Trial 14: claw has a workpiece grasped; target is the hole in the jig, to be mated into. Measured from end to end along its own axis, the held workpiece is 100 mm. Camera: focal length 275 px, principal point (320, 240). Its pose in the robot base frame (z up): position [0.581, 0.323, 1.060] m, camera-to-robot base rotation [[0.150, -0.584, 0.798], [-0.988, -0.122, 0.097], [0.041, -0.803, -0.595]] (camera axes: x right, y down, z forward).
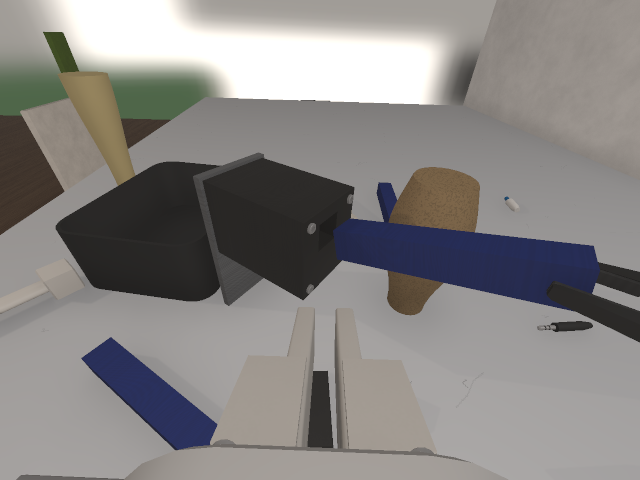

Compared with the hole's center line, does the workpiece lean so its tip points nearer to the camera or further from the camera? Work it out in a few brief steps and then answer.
If it were straight, the workpiece would be seen about 69° from end-on
It's seen about 59° from end-on
Its back end leans 69 - 59 = 10° nearer to the camera, so its tip points further from the camera
Answer: Further

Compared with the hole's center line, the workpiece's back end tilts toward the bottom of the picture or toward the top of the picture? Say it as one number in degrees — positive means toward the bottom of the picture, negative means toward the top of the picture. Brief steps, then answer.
Tip at (343, 238)
50 mm back along its center line: (437, 253)
If it were straight, that would be at (433, 275)
The difference has a component of 21.3 px toward the top of the picture
At about 2.14 px/mm, that's 21.3 / 2.14 = 10.0 mm
Its back end leans asin(10.0 / 50) = 12° that way, so its tip points toward the bottom of the picture
Answer: -12

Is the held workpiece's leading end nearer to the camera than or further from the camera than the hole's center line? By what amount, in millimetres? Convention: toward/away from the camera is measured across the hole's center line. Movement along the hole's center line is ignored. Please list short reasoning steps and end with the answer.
Tip at (343, 238), hole at (327, 231)
Gap along the axis ≈ 8.9 mm
Pushed straight in, it lands at (330, 232)
Its miss has a component of 2.6 px further from the camera
Scale that way ≈ 0.73 px/mm
Offset = 2.6 / 0.73 = 3.6 mm
Answer: 3.6 mm further

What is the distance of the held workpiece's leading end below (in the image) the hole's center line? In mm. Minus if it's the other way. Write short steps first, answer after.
Tip at (343, 238), hole at (327, 231)
Gap along the axis ≈ 8.9 mm
Pushed straight in, it lands at (330, 232)
Its miss has a component of 0.4 px toward the bottom of the picture
Scale that way ≈ 1.76 px/mm
Offset = 0.4 / 1.76 = 0.2 mm
Answer: +0.2

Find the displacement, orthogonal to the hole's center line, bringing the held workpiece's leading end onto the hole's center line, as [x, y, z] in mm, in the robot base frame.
[-2.4, 1.1, 2.4]

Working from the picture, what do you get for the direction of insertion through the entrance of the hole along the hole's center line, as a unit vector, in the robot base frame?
[0.43, 0.90, 0.00]

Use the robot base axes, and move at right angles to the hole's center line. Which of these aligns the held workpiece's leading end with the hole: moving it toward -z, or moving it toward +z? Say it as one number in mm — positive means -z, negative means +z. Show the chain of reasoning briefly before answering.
Move toward the bottom of the picture ≈ -0.2 mm, along [-0.57, 0.27, -0.78]
Move further from the camera ≈ -3.5 mm, along [0.70, -0.34, -0.63]
z: -0.2 × -0.78 + -3.5 × -0.63 = 2.4 mm
Answer: -2.4

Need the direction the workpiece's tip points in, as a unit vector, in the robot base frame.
[0.43, 0.87, -0.26]

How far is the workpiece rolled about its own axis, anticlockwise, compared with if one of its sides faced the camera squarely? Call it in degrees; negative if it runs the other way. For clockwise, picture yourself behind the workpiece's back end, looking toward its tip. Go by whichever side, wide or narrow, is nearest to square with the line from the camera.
+30
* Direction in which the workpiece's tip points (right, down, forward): [-0.80, -0.14, 0.58]
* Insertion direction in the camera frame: [-0.83, -0.36, 0.43]
